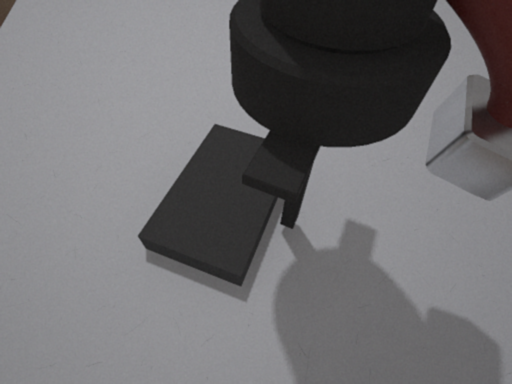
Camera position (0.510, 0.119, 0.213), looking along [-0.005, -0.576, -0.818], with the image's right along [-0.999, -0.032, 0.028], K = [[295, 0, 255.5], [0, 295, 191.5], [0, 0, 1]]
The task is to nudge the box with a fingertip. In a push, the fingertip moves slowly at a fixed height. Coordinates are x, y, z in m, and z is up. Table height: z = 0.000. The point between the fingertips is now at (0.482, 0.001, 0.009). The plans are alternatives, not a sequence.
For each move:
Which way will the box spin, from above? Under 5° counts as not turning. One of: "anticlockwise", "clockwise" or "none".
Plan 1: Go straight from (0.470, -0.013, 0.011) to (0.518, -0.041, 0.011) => anticlockwise
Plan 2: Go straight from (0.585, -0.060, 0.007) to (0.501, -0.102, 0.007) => clockwise
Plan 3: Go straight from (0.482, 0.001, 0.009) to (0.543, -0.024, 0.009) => none
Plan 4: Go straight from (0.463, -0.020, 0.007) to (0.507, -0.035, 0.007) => anticlockwise
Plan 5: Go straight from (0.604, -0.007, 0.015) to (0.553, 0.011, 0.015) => anticlockwise
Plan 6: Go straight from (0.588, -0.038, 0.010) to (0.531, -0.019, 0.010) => none
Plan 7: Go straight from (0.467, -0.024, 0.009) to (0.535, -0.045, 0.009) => anticlockwise
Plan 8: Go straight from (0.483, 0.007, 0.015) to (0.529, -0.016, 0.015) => none
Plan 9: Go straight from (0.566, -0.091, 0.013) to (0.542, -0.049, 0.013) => clockwise
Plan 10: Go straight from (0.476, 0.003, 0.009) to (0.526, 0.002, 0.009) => clockwise
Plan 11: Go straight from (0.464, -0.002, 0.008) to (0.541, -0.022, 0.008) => none
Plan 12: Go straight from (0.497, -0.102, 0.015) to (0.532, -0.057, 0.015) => anticlockwise
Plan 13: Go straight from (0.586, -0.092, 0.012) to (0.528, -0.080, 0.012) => clockwise
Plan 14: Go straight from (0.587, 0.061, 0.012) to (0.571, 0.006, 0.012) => clockwise
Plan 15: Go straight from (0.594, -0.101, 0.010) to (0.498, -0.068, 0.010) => clockwise
